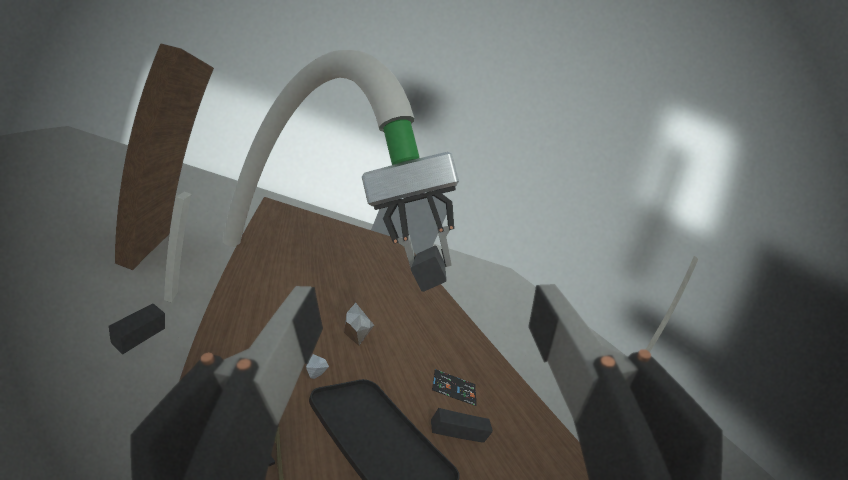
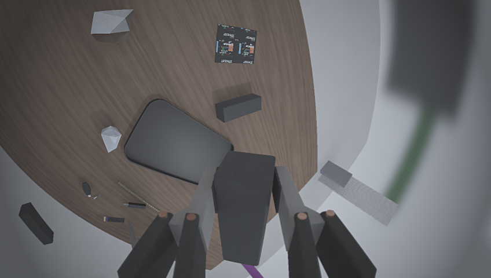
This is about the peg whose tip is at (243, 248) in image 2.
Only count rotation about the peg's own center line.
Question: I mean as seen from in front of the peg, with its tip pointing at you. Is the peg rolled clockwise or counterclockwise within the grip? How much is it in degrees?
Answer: counterclockwise, 11.6°
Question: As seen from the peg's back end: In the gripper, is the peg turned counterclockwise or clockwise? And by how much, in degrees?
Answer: clockwise, 11.6°
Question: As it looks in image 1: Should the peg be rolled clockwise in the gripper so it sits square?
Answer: yes
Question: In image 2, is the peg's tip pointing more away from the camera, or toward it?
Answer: away
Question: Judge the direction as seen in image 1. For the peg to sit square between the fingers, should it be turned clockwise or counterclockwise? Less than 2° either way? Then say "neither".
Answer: clockwise
